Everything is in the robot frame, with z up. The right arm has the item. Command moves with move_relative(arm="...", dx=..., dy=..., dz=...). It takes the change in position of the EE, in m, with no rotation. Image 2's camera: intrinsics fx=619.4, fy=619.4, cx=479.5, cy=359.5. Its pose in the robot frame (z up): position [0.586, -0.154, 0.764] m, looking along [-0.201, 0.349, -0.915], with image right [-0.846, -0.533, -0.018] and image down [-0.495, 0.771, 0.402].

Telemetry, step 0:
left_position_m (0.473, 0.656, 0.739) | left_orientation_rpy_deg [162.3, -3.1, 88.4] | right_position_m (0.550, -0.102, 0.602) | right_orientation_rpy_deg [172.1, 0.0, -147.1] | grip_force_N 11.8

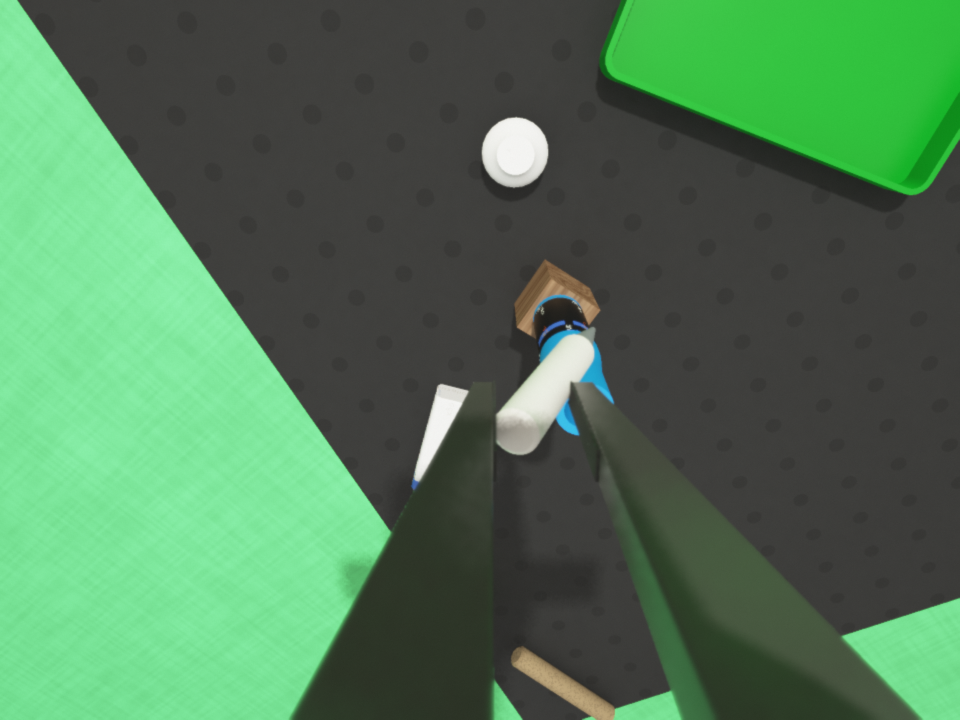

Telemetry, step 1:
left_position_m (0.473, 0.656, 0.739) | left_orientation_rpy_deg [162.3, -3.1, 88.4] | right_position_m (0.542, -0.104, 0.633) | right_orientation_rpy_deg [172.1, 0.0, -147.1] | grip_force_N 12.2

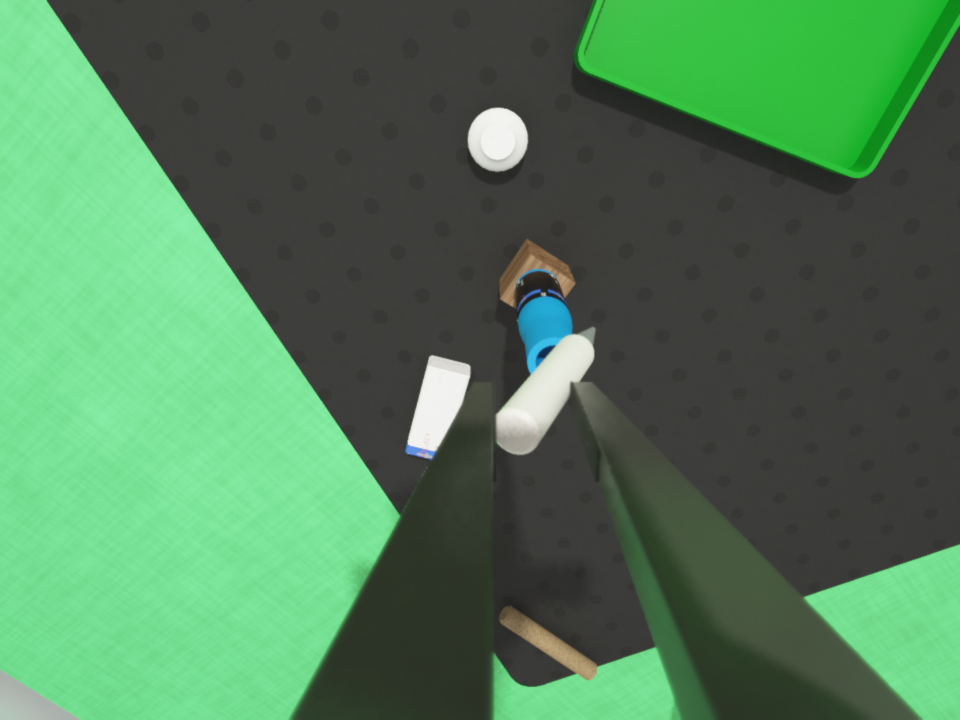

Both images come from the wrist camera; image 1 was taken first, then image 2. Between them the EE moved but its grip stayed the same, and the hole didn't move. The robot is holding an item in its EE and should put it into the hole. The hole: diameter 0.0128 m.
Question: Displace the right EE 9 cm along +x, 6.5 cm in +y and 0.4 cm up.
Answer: move_relative(arm="right", dx=0.090, dy=0.065, dz=0.004)
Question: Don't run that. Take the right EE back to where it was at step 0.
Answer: move_relative(arm="right", dx=0.008, dy=0.002, dz=-0.031)
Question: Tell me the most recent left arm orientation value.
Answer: [162.3, -3.1, 88.4]
